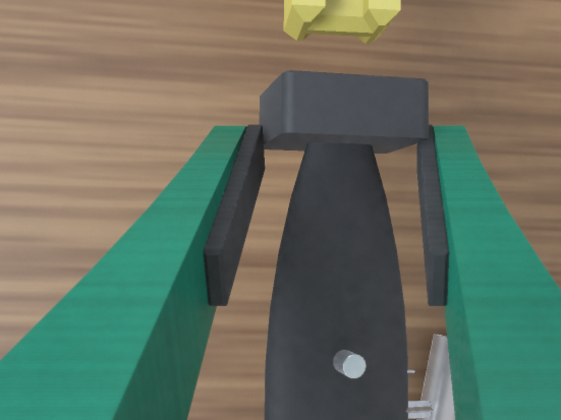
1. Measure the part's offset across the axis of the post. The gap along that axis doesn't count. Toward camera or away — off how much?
1.9 mm toward the camera.
